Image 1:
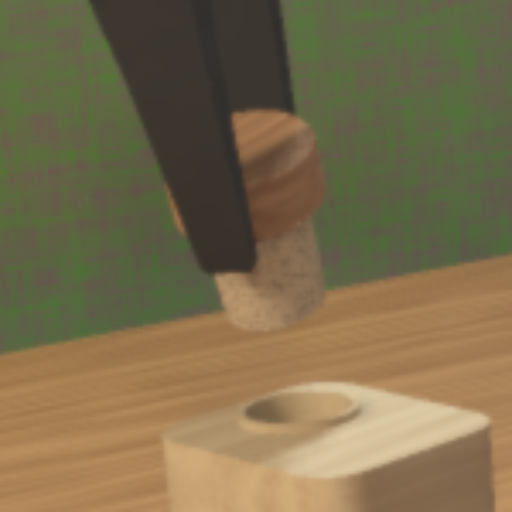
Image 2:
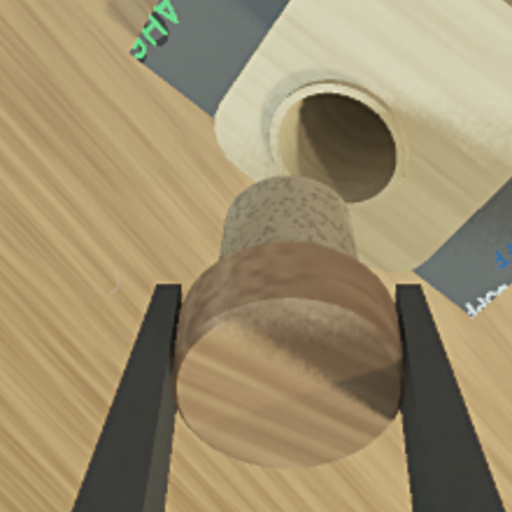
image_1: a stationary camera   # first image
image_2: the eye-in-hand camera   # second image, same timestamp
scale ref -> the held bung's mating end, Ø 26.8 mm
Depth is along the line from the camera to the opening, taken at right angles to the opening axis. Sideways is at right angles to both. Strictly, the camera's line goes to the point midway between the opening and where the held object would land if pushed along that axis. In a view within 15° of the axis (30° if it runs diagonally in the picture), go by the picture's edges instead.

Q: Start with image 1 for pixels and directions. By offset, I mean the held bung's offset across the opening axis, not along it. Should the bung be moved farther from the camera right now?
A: No
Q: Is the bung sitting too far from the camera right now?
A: Yes
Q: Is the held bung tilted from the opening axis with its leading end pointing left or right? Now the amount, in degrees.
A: right, 8°
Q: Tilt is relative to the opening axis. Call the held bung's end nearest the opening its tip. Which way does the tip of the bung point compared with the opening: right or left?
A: Right
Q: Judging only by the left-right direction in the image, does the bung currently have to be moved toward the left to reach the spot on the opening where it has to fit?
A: No
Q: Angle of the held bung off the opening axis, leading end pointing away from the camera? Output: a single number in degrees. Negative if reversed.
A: 19
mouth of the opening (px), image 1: [298, 407]
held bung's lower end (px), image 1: [276, 301]
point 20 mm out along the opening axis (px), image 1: [292, 330]
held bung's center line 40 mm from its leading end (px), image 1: [241, 164]
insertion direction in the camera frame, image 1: [0.06, 0.98, 0.19]
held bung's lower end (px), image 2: [288, 229]
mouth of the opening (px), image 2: [336, 149]
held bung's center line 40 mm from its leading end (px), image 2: [288, 372]
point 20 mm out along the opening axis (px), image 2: [305, 195]
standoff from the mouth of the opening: 27.2 mm
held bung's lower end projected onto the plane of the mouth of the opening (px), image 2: [331, 163]
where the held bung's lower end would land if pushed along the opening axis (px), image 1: [285, 406]
